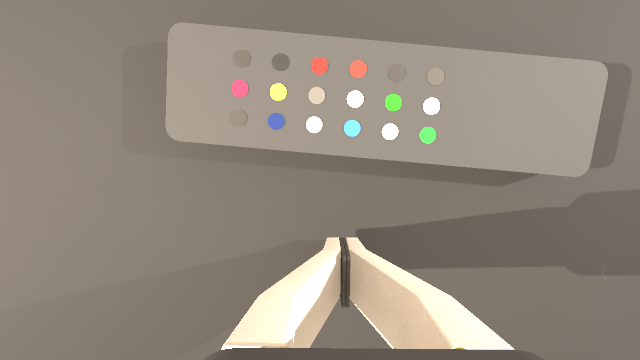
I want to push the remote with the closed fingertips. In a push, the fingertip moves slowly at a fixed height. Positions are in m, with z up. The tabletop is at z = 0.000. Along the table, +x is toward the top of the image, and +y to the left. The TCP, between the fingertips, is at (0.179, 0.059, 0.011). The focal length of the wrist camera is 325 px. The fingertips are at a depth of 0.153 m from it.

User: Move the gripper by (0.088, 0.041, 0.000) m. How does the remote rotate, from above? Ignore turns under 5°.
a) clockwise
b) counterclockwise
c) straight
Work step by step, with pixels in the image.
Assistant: The push goes from (342, 259) to (250, 65).
In the image, it goes mostly up.
The center of mass is at (379, 104).
The push's line passes left of the center of mass.
Pushing up, left of the center of mass, turns it clockwise.
Answer: a

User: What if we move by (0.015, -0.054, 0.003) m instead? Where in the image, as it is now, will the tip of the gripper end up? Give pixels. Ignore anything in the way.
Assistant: (462, 231)
